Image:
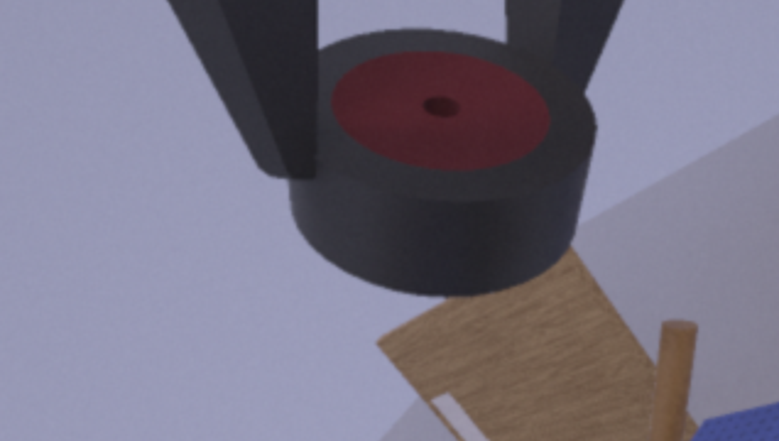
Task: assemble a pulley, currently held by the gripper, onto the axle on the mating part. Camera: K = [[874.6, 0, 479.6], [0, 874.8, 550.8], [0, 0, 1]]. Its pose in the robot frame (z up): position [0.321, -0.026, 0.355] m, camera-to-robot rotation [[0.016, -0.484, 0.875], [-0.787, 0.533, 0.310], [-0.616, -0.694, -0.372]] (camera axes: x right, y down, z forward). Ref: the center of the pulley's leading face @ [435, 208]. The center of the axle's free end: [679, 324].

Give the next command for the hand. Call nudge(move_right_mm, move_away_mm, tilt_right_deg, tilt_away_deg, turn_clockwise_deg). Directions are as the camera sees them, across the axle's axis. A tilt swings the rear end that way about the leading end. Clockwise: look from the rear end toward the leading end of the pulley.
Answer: nudge(26.8, -17.3, -7, 26, 0)
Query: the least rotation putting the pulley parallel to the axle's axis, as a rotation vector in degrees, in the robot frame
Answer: [-6, 21, 16]
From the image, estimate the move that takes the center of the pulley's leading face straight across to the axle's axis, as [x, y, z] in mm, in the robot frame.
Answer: [-18.9, -20.0, -16.0]
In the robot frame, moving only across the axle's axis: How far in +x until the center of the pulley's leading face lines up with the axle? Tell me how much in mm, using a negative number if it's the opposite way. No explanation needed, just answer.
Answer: -18.9
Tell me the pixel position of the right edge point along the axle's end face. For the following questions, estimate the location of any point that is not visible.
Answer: [698, 324]
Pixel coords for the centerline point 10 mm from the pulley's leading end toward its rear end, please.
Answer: [440, 124]
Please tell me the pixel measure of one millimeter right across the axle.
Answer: 10.1
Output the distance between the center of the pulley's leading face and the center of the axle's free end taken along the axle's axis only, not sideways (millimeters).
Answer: 8.1
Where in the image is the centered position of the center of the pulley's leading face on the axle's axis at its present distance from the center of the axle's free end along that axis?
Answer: [690, 239]
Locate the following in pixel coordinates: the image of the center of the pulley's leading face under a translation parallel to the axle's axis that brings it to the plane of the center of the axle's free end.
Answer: [436, 280]
